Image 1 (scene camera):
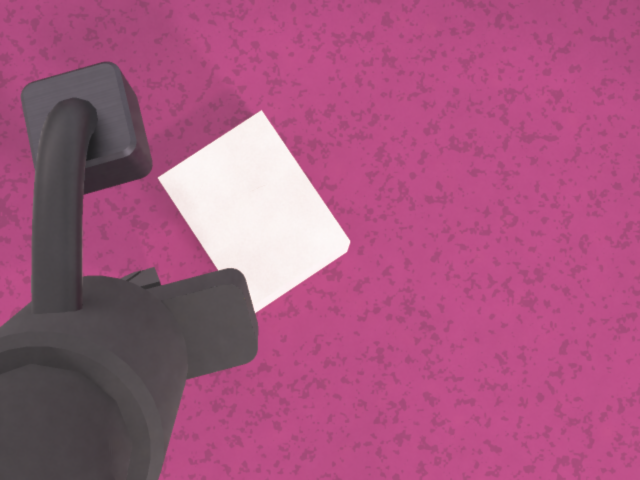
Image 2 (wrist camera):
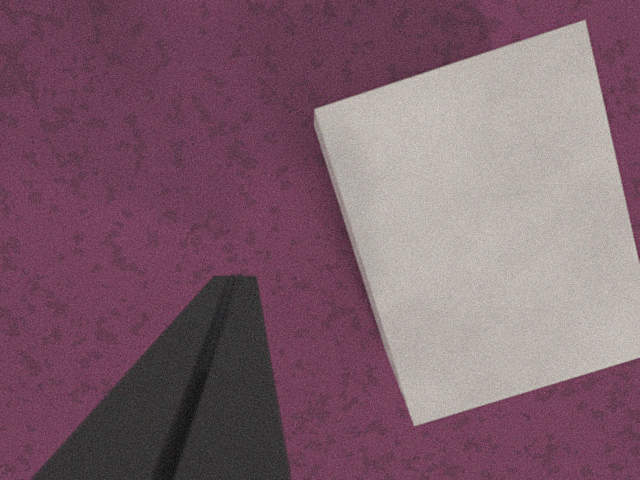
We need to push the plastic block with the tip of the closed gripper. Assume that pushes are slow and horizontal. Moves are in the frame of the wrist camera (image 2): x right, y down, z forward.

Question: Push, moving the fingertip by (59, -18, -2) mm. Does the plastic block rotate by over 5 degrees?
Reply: No

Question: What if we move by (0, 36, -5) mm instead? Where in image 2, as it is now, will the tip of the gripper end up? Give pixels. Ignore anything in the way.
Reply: (234, 446)

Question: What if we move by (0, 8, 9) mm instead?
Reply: (242, 323)

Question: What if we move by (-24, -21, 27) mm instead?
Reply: (174, 221)

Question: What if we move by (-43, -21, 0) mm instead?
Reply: (70, 218)
